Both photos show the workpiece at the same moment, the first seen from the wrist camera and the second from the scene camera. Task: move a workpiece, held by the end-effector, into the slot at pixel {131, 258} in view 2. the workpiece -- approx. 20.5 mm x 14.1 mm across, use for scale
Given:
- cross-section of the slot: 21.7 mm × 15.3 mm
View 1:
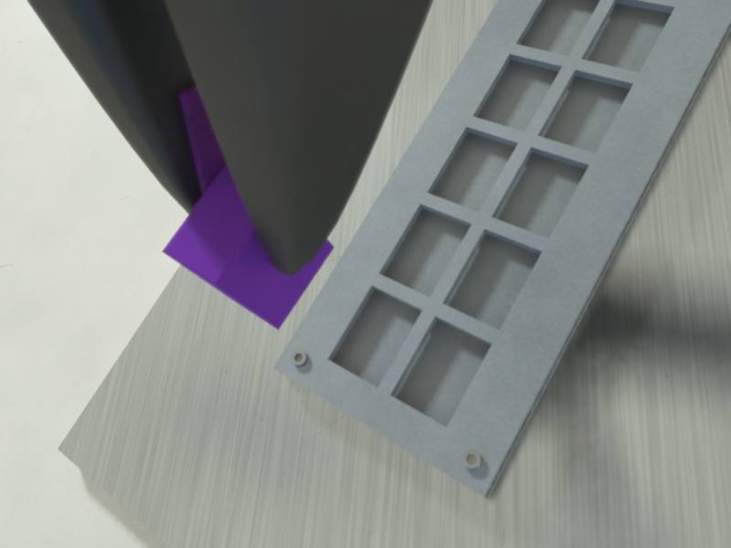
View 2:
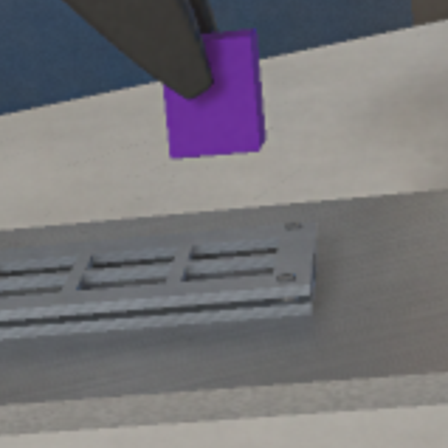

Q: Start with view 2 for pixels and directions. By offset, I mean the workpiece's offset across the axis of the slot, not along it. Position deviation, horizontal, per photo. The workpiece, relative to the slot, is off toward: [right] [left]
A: Right
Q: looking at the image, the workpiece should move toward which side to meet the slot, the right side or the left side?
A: the left side
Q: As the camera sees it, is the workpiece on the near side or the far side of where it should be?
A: the near side
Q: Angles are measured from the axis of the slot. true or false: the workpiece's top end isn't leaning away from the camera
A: false
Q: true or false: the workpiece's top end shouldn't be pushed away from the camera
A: true
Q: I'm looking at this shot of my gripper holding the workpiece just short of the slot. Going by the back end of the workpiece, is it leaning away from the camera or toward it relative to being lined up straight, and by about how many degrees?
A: Away from the camera, 2°
